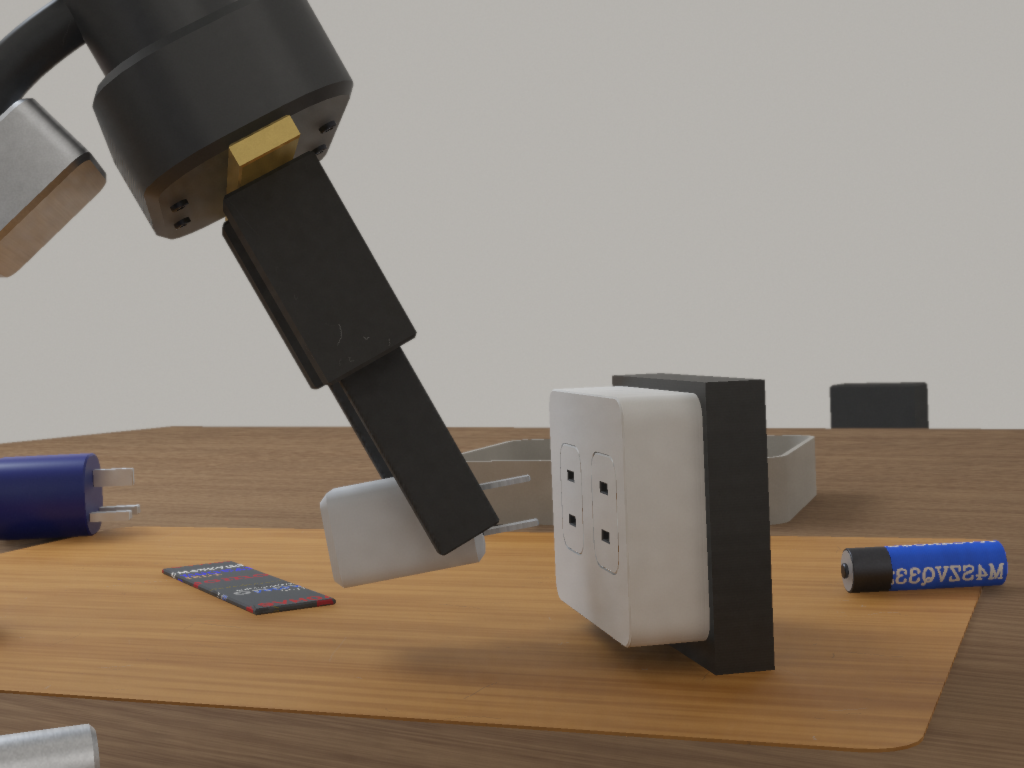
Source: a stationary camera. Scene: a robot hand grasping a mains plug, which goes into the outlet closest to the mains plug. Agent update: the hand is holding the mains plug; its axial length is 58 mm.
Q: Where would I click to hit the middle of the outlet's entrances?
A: [571, 498]
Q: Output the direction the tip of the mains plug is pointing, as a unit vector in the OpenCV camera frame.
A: [0.98, -0.19, 0.02]
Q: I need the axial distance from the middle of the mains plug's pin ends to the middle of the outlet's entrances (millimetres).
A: 10.9 mm
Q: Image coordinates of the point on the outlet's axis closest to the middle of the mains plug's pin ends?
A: [534, 500]
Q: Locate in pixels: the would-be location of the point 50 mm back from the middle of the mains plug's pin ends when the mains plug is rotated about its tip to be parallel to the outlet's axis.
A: [357, 511]
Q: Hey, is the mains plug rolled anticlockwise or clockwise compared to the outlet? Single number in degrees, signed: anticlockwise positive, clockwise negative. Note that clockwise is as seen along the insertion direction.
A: 3
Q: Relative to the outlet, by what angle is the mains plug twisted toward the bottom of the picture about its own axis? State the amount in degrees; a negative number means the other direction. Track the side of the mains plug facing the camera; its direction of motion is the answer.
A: -3
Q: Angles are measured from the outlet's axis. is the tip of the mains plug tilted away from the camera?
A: no
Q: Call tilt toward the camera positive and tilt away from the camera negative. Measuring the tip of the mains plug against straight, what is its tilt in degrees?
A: +11°
